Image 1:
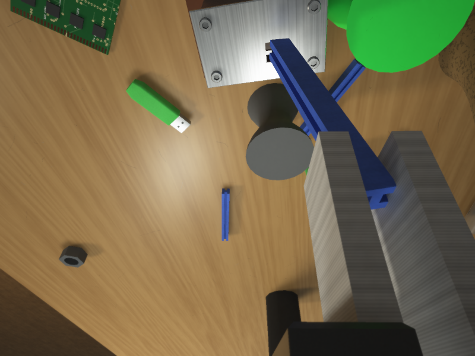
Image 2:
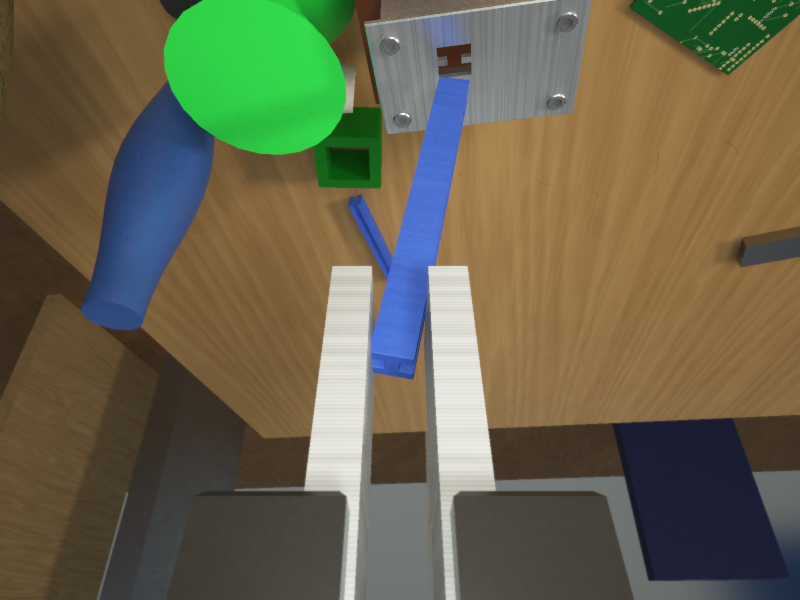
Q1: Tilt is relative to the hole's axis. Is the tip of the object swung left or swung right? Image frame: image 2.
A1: It's swung right.
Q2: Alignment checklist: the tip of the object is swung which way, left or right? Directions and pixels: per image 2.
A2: right
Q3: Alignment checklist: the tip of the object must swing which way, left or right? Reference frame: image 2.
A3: left
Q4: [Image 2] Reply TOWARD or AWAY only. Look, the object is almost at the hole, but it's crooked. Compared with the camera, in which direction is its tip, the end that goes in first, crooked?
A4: AWAY
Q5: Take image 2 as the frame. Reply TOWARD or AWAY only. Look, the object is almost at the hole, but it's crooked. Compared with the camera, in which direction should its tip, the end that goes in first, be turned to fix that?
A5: TOWARD
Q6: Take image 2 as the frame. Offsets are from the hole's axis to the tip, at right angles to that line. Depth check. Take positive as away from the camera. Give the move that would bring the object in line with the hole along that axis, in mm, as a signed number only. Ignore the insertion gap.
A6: -3.9
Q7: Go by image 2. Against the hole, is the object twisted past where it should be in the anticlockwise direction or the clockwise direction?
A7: clockwise
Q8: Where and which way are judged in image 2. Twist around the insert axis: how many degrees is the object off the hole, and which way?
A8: 8°, clockwise
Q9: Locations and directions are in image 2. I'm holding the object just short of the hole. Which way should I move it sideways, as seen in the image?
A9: Right.
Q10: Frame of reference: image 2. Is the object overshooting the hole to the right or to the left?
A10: left
